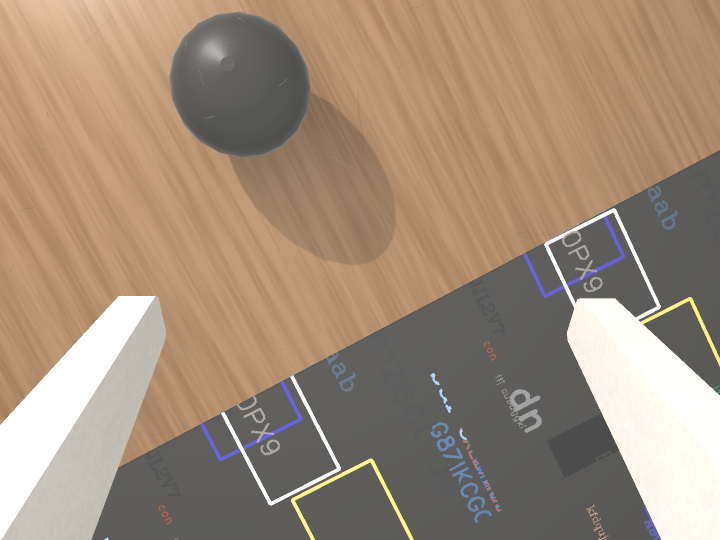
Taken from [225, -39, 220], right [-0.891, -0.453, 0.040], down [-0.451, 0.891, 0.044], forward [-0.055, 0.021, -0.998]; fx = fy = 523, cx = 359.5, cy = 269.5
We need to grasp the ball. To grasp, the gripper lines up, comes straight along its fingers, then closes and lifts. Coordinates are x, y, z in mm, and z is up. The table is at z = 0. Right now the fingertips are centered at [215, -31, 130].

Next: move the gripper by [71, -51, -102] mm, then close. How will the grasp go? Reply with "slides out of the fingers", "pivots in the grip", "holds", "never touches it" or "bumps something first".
holds

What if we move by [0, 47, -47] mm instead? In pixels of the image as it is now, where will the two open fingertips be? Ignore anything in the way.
[142, 452] and [411, 450]

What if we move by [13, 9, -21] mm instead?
[121, 311] and [458, 312]
